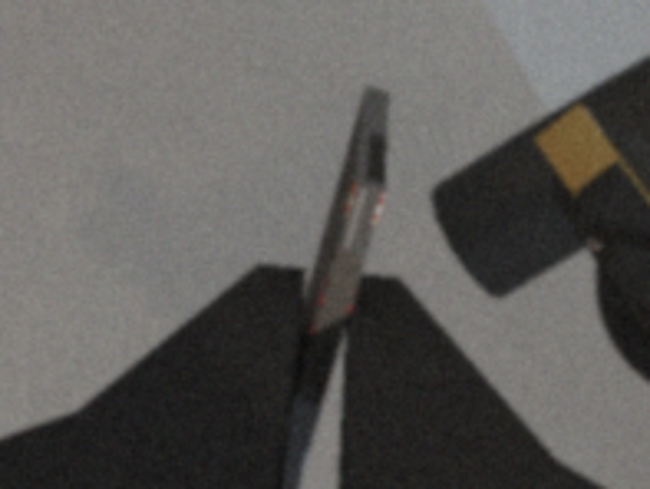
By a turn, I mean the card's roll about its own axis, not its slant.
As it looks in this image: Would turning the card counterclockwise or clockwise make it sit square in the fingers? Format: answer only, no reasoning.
counterclockwise
